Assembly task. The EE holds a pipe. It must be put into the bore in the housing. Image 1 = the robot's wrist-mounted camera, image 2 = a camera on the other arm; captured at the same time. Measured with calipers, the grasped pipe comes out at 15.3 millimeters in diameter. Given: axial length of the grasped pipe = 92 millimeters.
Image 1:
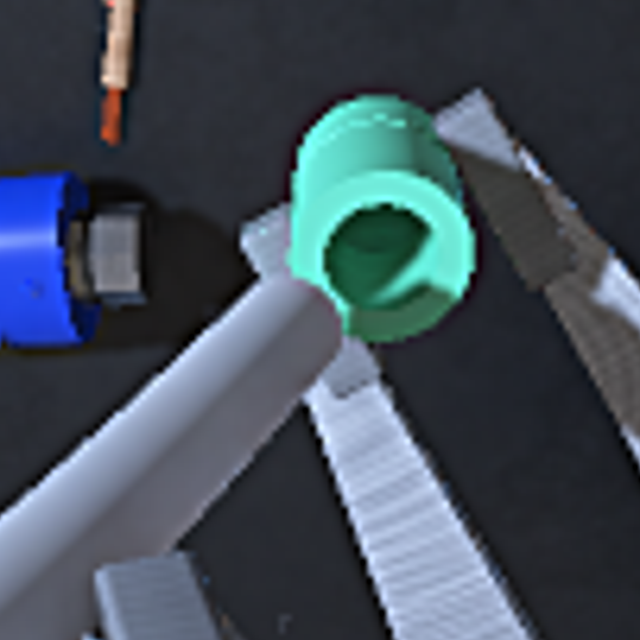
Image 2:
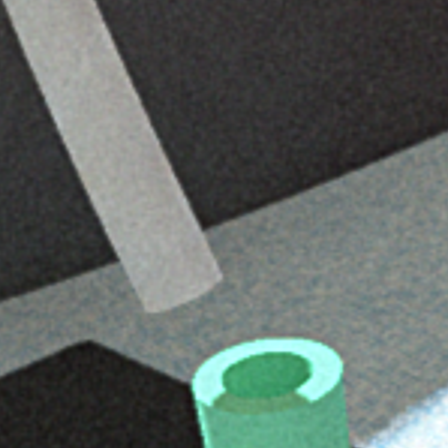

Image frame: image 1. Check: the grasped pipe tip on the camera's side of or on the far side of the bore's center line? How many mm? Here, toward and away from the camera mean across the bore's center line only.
far side, 2.9 mm
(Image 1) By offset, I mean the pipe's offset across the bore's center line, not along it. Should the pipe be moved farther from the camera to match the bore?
No
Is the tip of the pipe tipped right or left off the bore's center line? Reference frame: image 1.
right
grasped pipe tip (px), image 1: (291, 326)
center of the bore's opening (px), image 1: (381, 258)
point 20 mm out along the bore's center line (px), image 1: (385, 314)
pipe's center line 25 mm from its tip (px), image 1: (216, 405)
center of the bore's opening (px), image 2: (267, 373)
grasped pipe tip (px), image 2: (184, 293)
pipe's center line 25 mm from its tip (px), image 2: (123, 168)
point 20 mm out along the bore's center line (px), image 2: (251, 275)
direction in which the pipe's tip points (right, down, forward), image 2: [0.43, 0.90, -0.08]
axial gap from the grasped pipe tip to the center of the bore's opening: 16.8 mm
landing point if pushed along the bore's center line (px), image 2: (199, 372)
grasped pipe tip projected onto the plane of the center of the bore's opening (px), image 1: (294, 279)
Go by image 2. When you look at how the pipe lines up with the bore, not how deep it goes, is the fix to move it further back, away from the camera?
No
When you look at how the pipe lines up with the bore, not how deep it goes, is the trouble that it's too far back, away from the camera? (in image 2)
Yes
